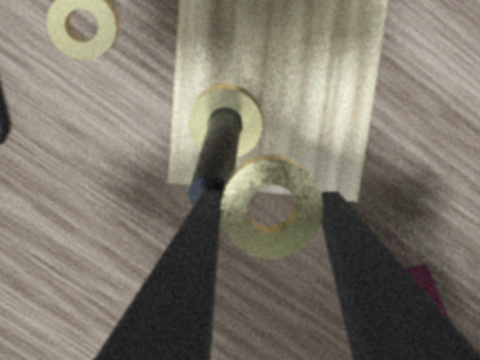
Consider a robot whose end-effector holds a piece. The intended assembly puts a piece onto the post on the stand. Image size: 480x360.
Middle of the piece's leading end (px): [269, 202]
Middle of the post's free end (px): [209, 195]
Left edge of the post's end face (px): [188, 192]
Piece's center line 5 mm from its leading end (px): [271, 208]
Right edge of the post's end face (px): [231, 197]
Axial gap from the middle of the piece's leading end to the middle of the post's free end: 0.002 m
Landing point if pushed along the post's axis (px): [269, 197]
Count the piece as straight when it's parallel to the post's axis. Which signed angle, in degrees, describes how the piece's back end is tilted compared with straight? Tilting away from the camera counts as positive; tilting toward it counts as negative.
-12°
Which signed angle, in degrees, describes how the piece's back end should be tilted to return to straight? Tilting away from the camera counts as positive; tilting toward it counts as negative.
+12°
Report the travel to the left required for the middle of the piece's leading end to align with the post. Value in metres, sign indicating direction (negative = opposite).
0.013
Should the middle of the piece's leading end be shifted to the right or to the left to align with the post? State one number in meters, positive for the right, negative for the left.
-0.013
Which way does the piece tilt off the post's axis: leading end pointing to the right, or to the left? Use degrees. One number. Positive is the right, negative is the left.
-5
